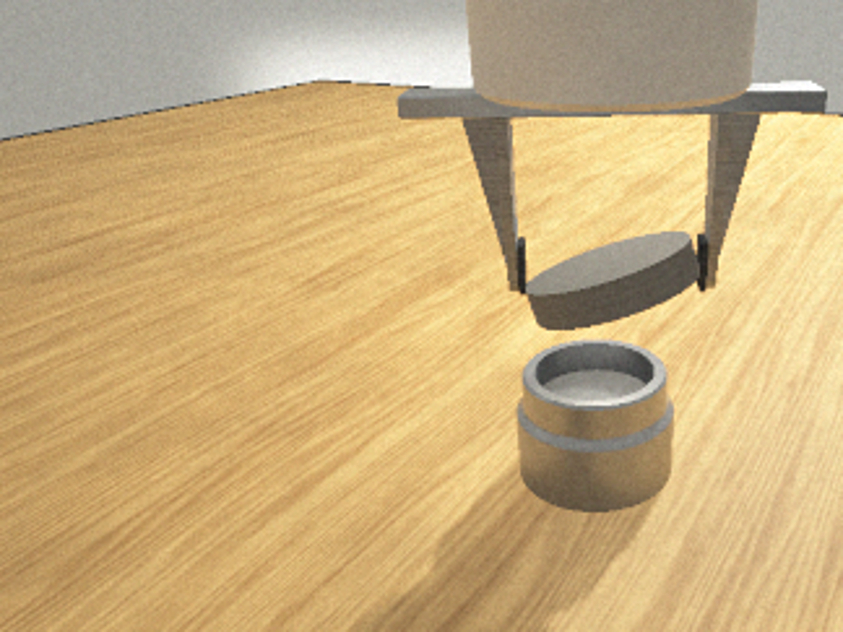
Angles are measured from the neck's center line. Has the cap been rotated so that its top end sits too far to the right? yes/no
no

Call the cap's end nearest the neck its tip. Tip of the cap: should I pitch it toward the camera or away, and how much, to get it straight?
Away, 8°

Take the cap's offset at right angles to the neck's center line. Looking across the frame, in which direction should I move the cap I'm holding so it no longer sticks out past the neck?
To the left.

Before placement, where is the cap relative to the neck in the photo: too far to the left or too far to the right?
It's too far to the right.

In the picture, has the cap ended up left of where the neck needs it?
No
